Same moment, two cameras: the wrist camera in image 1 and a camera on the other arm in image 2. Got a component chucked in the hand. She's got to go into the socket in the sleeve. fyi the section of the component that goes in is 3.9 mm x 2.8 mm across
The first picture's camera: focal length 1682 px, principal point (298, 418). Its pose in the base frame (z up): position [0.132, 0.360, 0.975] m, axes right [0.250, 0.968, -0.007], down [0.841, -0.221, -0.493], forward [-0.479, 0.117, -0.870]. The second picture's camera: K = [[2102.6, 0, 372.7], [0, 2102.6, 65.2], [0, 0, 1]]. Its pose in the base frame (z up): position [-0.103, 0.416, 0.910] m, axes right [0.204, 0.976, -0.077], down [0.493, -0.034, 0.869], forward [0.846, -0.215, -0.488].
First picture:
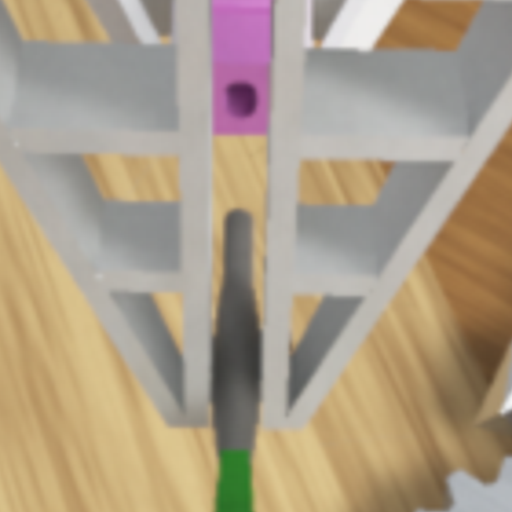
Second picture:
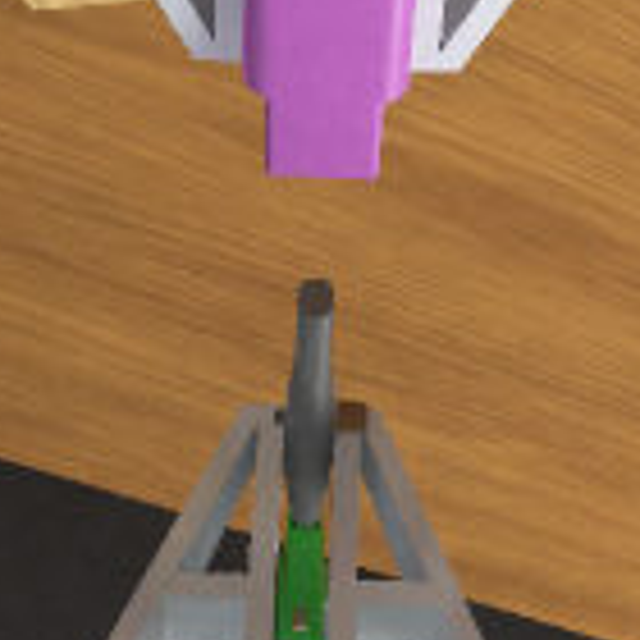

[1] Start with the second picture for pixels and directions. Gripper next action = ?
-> It's lined up and straight, so slide it straight in.
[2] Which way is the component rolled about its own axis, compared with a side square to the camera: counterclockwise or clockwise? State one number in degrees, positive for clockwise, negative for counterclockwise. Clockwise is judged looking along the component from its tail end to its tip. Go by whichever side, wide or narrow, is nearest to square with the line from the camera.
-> 0
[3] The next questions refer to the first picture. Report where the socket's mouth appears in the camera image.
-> (240, 100)
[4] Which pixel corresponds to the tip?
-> (238, 224)
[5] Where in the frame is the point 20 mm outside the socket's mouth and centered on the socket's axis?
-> (238, 228)
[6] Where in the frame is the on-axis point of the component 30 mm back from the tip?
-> (234, 464)
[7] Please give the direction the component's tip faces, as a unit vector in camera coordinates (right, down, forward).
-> [-0.01, -0.73, 0.69]
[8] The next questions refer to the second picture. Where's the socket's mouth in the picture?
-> (323, 128)
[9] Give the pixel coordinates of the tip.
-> (315, 297)
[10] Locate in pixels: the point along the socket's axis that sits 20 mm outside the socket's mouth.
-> (315, 302)
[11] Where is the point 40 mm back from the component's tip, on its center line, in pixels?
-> (303, 565)
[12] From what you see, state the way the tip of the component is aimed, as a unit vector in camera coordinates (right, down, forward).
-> [0.05, -0.68, -0.73]
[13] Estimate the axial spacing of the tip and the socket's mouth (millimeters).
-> 19 mm
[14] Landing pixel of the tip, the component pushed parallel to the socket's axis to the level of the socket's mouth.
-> (323, 128)
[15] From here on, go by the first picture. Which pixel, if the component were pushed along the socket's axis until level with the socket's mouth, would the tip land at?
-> (240, 100)
